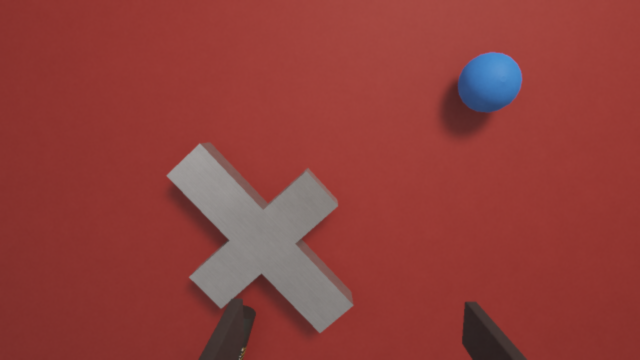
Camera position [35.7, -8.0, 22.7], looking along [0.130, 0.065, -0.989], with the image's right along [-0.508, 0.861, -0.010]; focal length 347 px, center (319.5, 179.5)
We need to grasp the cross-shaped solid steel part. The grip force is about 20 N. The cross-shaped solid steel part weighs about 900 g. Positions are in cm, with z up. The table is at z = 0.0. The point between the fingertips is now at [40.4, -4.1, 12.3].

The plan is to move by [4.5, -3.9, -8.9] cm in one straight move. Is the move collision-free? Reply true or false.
true
